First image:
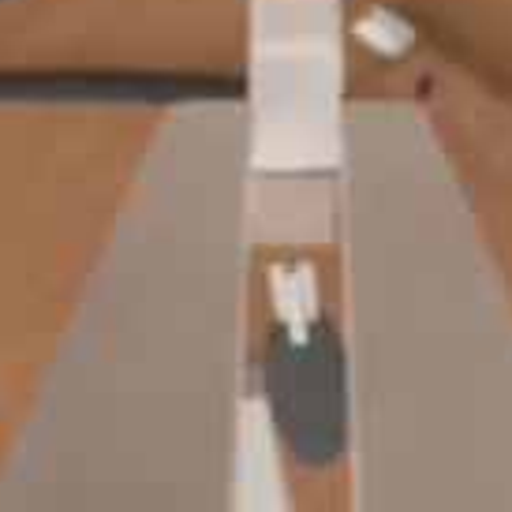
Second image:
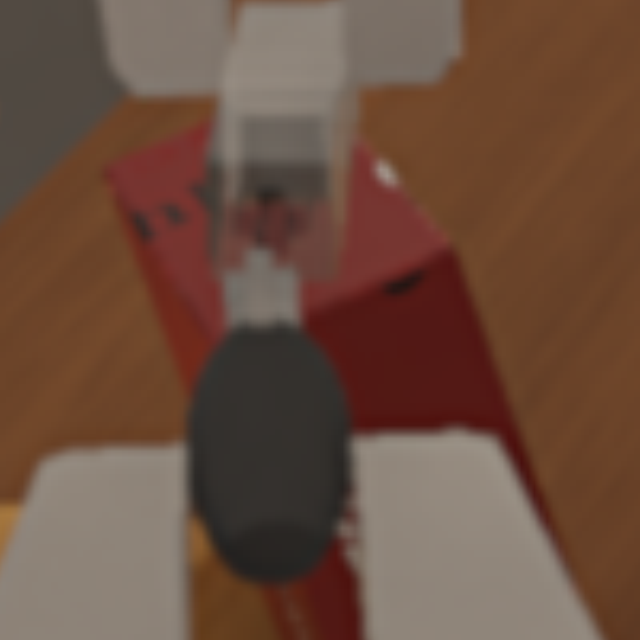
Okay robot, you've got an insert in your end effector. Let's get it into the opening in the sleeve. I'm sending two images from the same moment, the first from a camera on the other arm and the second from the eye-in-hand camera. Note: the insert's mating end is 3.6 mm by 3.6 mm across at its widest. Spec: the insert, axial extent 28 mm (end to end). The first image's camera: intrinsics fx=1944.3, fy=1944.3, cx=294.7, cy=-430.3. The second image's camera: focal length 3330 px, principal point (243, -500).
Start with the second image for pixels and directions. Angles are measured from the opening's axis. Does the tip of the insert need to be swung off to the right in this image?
Yes.

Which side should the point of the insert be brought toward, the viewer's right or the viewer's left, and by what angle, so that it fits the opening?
The viewer's right, 5°

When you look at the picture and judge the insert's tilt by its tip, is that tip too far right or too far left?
The tip is too far left.

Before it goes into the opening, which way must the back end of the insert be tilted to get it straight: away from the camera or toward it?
The back end must be tilted 4° away from the camera.

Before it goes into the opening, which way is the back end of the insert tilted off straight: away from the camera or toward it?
The back end is tilted 4° toward the camera.

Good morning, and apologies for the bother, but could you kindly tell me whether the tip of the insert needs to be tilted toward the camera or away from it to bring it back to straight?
Toward
